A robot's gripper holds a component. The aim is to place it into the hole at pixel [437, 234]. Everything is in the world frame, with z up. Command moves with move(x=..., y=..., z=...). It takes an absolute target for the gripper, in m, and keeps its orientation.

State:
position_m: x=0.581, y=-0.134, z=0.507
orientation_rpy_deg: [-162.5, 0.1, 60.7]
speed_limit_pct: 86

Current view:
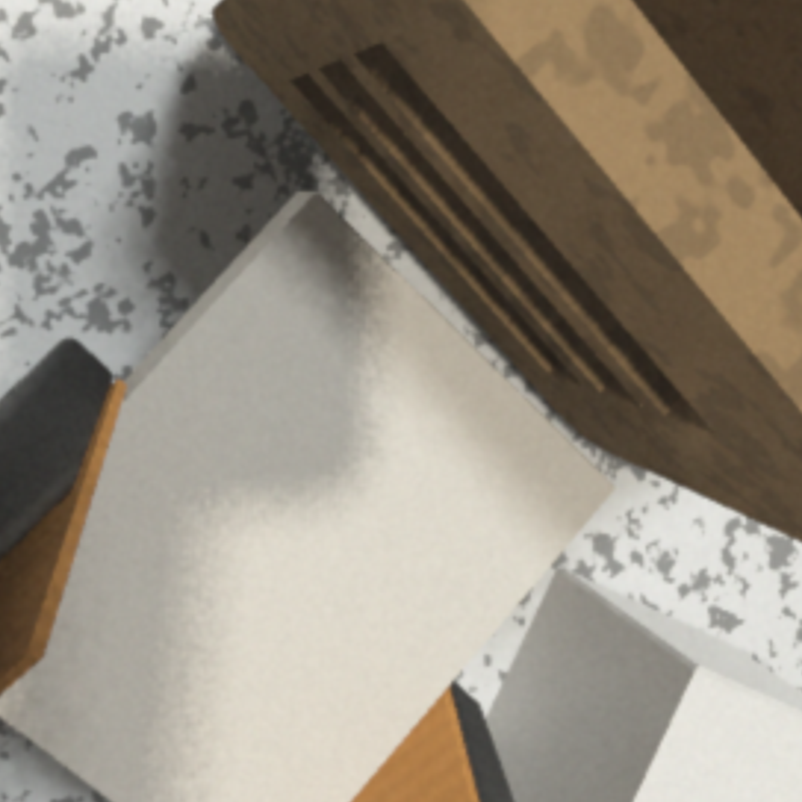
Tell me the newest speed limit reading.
86%
